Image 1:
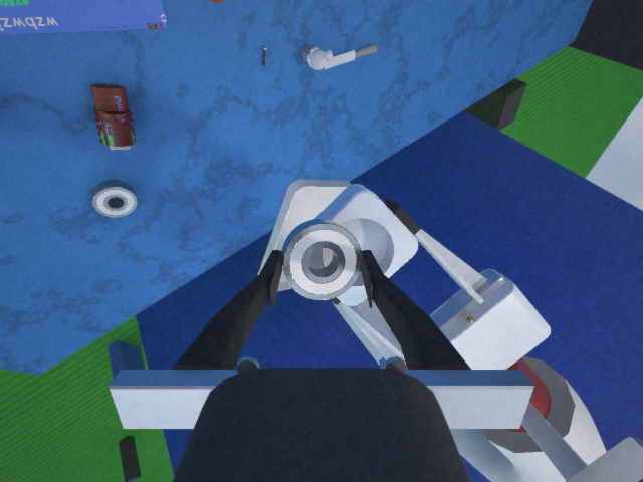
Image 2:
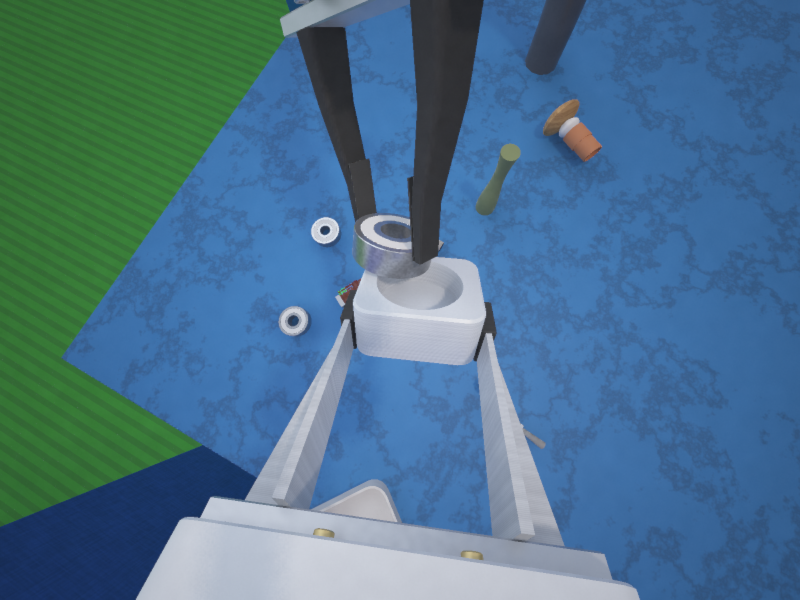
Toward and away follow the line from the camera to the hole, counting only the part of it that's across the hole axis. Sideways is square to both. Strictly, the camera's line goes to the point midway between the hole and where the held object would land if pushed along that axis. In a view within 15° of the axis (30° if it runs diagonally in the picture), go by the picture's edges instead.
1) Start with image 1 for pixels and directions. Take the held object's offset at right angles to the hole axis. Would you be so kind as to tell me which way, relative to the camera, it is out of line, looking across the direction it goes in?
Toward the camera

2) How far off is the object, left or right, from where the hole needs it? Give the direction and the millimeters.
19.6 mm left

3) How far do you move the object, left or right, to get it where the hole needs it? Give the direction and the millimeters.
19.6 mm right

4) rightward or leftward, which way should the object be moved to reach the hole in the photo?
rightward

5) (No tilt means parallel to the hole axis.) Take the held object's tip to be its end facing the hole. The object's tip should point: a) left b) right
b

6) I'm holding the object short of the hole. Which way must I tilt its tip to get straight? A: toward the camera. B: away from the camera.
A

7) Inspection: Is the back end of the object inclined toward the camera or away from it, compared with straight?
The back end is inclined 3° toward the camera.

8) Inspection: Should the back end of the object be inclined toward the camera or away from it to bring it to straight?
The back end should be inclined 3° away from the camera.
